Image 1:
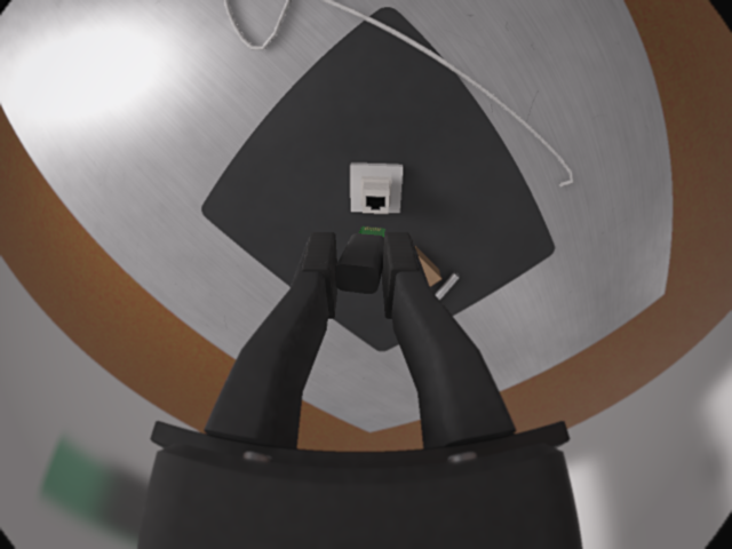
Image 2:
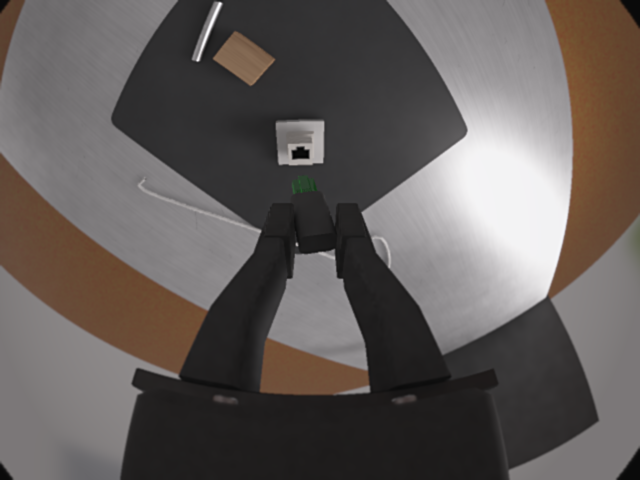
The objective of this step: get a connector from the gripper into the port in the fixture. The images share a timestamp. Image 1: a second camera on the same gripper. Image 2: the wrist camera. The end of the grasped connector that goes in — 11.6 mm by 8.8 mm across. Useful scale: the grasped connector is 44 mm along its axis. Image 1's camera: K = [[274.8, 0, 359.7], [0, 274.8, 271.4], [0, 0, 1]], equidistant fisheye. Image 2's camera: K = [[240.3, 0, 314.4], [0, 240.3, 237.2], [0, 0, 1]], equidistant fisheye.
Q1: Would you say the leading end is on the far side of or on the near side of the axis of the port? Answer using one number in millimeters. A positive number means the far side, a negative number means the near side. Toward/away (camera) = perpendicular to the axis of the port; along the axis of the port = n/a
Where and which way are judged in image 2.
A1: 0
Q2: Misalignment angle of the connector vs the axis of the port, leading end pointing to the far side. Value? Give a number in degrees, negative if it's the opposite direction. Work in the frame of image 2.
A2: -6
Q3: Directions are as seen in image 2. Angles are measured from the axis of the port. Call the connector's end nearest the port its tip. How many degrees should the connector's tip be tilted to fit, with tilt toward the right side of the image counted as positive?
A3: 7°
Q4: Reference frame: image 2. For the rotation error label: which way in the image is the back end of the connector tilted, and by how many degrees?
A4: Right, 7°
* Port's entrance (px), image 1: [375, 201]
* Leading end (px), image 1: [373, 233]
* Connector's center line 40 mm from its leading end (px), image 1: [358, 273]
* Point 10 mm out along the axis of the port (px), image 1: [375, 207]
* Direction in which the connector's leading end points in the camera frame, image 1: [0.18, -0.51, 0.84]
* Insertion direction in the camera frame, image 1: [0.06, -0.60, 0.80]
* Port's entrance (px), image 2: [300, 154]
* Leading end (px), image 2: [302, 183]
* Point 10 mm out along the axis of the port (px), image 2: [300, 160]
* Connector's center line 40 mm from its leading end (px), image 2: [316, 236]
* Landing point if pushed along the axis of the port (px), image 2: [301, 154]
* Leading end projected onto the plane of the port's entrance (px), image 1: [374, 201]
